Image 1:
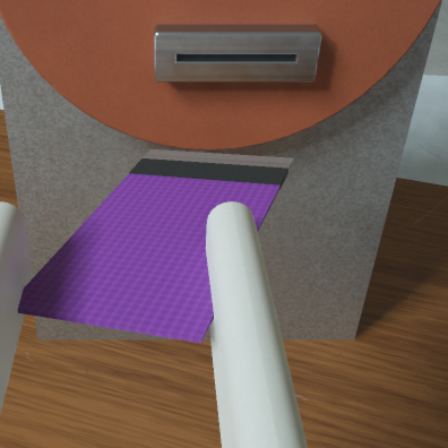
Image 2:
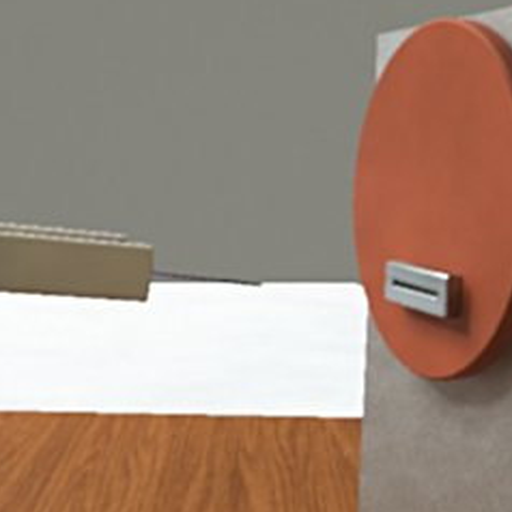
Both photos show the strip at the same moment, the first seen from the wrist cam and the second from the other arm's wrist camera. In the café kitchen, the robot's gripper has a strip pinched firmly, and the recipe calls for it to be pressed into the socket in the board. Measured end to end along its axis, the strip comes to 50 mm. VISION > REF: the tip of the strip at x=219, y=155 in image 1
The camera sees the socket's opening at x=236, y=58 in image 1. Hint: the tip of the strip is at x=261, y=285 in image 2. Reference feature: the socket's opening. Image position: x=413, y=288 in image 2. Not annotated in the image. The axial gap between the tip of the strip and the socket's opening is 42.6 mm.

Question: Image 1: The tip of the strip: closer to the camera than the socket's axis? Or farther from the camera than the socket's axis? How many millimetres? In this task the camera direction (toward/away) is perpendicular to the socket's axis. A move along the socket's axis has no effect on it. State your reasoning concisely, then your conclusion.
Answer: Image 1: tip at x=219, y=155, socket at x=236, y=58
Image 2: tip at x=261, y=285, socket at x=413, y=288
Let g be the gap along the axis, d the offset away from image 1's camera, and s the offset to the right in image 1
s ≈ -6.6 mm
In image 1 it looks 14.9 mm out along the axis: 0.4 g + 0.91 d + 0.05 s = 14.9
In image 2 it looks 40.8 mm out along the axis: 0.88 g - 0.04 d - 0.47 s = 40.8
Solving: g = 42.7 mm, d = -2.1 mm
Final answer: 2.1 mm closer
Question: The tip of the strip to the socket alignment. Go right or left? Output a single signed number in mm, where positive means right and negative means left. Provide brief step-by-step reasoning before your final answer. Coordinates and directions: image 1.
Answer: Tip at x=219, y=155, socket at x=236, y=58
Gap along the axis ≈ 42.6 mm
Pushed straight in, it lands at x=205, y=56
Its miss has a component of 30.4 px left
Scale that way ≈ 4.62 px/mm
Offset = 30.4 / 4.62 = 6.6 mm
Final answer: 6.6
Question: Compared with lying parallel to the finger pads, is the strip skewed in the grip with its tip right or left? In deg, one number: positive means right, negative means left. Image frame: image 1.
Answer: 21
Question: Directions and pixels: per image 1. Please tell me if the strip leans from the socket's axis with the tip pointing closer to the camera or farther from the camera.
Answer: farther
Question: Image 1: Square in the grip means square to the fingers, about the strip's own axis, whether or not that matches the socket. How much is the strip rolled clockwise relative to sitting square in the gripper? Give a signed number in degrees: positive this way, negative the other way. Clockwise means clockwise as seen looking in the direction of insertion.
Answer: -6
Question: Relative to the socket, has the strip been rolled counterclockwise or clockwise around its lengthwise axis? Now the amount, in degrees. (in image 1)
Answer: 7° counterclockwise
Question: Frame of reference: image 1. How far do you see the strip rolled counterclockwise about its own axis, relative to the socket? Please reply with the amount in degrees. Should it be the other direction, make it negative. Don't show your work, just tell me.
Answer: 7
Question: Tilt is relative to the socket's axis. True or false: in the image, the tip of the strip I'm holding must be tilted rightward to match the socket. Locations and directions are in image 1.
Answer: False
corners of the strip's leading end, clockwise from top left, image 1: x=151, y=149, x=292, y=158, x=292, y=163, x=152, y=153
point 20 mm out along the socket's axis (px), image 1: x=245, y=99
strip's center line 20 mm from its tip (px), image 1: x=181, y=209
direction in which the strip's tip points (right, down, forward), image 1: [0.36, -0.53, 0.77]
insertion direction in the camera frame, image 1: [0.00, -0.64, 0.77]
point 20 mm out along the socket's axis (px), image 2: x=348, y=289
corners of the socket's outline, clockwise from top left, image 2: x=392, y=279, x=436, y=291, x=436, y=298, x=392, y=285
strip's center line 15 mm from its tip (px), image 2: x=205, y=279
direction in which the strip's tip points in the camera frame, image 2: [0.99, 0.11, 0.04]
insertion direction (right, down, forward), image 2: [0.92, -0.02, 0.39]
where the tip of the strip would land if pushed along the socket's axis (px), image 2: x=402, y=283
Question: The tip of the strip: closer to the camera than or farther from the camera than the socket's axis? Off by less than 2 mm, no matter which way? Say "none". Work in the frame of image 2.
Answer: farther
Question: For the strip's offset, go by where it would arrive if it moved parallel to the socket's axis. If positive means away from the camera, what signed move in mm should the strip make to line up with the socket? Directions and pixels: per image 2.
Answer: -6.7 mm
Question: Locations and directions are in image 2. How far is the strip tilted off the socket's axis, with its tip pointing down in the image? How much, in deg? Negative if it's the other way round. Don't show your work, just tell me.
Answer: 8
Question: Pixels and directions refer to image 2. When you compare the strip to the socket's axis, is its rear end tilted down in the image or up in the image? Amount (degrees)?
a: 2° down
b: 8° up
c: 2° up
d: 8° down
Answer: b
